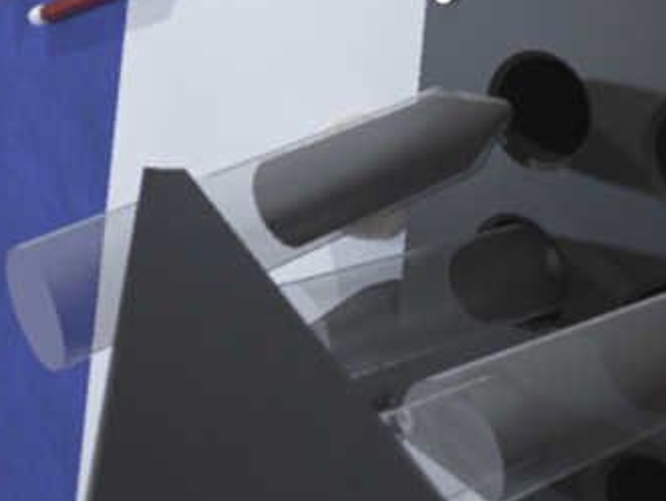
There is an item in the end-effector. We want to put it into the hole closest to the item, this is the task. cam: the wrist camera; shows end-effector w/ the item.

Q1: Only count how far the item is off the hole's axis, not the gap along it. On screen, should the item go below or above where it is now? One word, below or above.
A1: below

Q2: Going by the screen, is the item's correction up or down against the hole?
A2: The correction is down on the screen.

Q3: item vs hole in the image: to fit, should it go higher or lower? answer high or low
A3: low

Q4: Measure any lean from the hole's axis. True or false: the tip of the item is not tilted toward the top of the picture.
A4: False

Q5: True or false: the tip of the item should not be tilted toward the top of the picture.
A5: True

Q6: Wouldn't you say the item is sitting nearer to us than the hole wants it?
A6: No

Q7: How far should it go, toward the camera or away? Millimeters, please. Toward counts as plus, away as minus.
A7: +5.0 mm

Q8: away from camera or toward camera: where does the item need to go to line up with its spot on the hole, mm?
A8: toward camera, 5.0 mm
